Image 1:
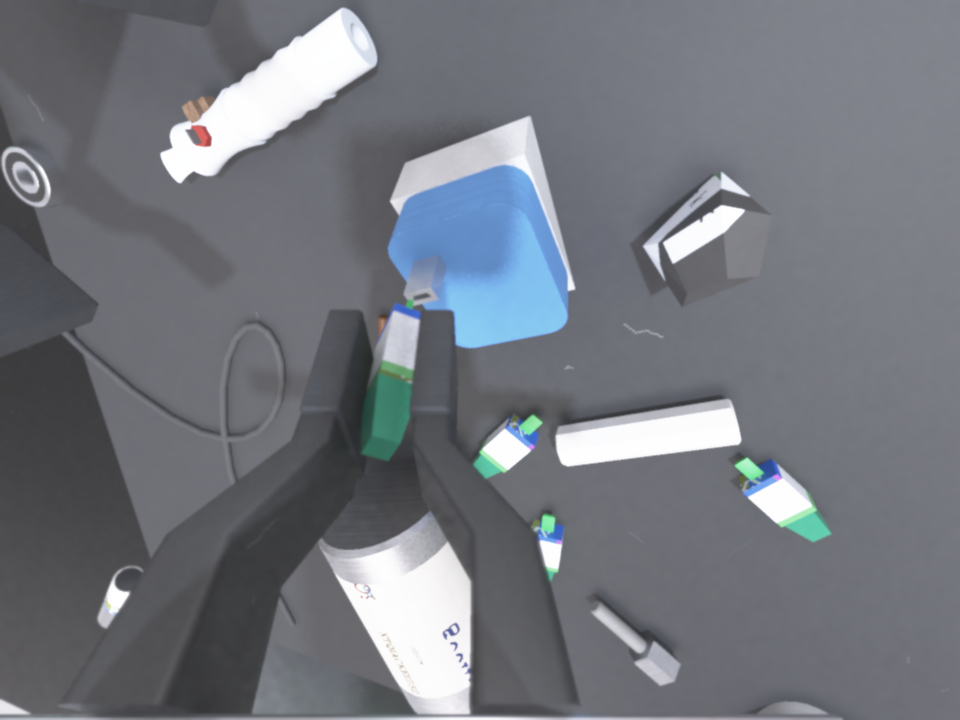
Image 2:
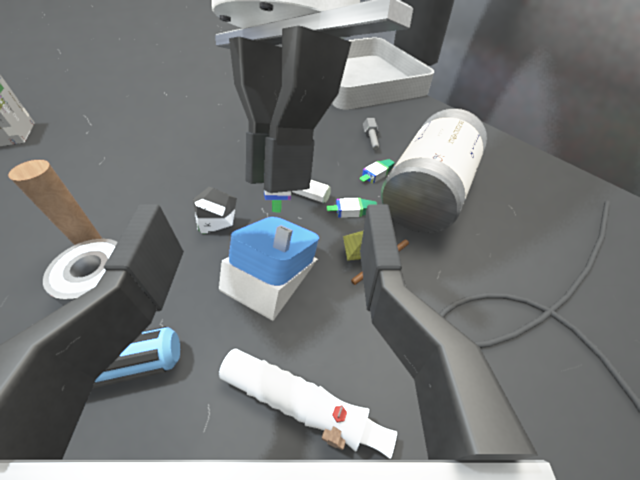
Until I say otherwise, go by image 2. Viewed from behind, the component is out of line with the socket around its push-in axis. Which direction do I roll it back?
Clockwise

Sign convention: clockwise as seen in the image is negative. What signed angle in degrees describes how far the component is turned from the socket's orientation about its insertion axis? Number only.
40

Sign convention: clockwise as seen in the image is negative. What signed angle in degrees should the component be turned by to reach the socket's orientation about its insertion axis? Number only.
-40

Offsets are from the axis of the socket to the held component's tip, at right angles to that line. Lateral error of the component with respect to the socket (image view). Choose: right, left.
Left

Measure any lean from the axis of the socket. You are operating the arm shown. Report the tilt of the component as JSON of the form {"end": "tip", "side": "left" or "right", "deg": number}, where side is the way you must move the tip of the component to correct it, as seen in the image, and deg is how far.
{"end": "tip", "side": "left", "deg": 7}

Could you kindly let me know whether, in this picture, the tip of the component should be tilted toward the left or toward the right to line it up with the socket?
The tip should be tilted toward the left.

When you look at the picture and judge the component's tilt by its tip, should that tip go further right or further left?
The tip should go further left.

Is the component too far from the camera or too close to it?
Too close to the camera, by 5 mm.
